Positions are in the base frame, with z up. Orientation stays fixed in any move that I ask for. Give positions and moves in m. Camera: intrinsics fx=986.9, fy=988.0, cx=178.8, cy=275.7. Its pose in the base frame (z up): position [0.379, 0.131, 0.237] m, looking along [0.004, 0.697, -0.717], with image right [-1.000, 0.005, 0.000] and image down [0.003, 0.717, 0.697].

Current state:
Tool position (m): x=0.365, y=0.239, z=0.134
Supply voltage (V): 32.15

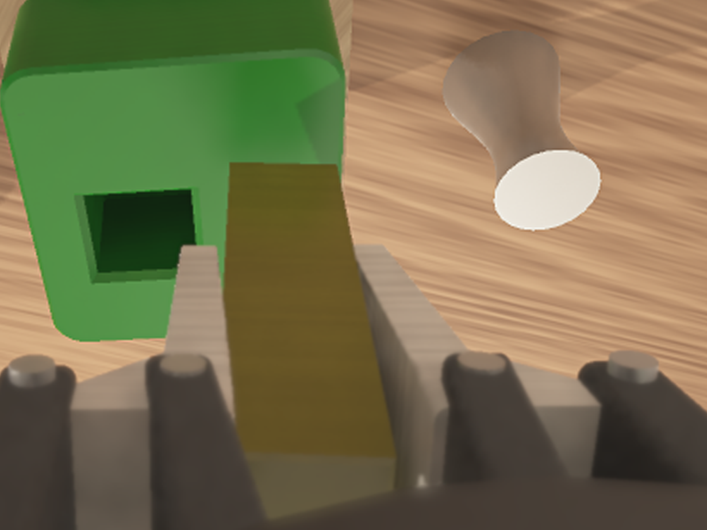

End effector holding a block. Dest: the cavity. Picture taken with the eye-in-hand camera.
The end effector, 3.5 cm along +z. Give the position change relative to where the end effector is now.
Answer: x=0.000, y=0.000, z=0.035
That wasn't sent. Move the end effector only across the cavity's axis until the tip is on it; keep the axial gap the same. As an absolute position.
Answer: x=0.390, y=0.256, z=0.134
